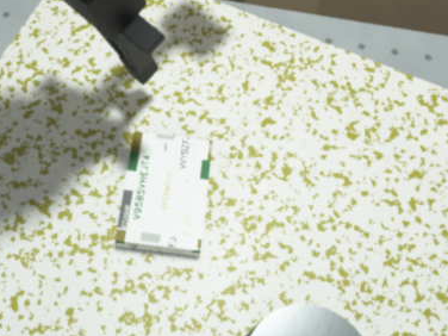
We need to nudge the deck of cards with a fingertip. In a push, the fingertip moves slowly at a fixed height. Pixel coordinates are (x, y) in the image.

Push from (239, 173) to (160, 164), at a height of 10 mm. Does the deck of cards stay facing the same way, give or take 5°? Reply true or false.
false
